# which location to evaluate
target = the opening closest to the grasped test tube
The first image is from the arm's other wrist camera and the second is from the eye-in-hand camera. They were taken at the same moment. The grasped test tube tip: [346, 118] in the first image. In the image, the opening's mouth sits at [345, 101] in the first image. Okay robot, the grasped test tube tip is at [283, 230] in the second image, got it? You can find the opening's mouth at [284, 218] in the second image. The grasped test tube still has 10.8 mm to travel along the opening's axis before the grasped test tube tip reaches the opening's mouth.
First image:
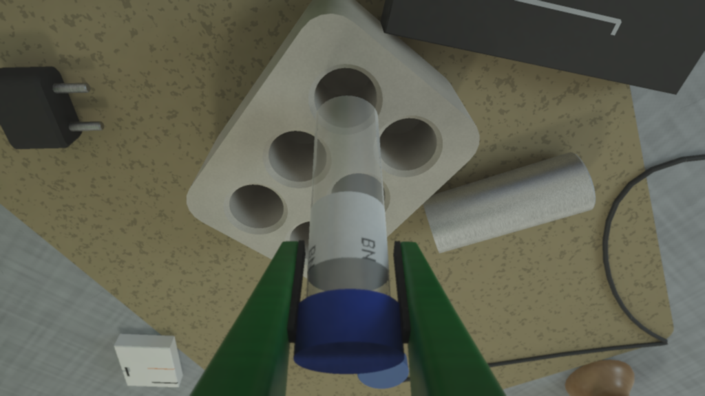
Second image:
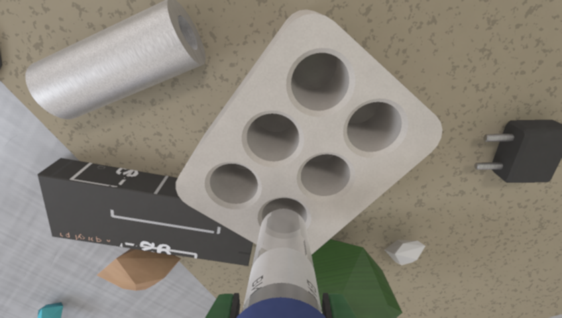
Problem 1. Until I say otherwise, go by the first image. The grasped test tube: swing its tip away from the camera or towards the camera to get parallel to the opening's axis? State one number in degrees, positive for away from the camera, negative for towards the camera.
+19
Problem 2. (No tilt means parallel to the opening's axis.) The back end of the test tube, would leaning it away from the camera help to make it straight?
No
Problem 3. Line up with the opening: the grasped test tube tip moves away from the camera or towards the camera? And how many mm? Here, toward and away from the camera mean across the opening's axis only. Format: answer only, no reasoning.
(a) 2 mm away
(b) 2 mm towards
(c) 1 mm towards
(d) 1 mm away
b
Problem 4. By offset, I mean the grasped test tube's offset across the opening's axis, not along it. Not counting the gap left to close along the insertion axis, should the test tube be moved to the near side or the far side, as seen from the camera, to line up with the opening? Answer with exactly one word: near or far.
near
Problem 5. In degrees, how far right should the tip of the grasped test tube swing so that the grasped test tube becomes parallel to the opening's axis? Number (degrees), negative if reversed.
0
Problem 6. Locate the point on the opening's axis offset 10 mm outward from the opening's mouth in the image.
[345, 111]
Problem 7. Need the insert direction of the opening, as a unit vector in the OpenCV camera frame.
[-0.02, -0.55, 0.83]
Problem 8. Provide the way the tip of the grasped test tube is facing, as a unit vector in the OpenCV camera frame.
[-0.01, -0.80, 0.60]
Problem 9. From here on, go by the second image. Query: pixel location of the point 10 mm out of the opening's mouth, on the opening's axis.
[284, 232]
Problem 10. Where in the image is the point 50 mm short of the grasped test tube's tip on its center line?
[282, 293]
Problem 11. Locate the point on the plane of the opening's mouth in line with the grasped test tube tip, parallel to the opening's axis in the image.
[283, 215]
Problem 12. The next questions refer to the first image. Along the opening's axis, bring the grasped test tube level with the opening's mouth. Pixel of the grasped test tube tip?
[346, 106]
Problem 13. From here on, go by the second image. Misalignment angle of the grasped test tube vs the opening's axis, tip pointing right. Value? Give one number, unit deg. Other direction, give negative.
0
